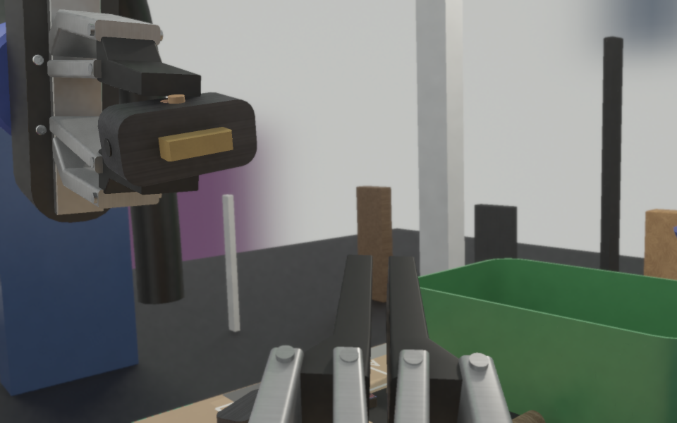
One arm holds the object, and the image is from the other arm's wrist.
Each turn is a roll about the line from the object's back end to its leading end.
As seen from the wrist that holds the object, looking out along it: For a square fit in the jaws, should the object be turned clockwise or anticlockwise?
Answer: anticlockwise
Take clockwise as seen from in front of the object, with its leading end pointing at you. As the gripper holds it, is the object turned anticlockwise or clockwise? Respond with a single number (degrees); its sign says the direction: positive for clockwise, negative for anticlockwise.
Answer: -8
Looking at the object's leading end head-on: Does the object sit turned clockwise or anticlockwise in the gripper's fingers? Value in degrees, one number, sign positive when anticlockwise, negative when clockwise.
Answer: 8
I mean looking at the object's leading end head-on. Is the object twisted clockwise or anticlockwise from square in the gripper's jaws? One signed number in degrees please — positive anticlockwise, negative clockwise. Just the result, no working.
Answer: 8
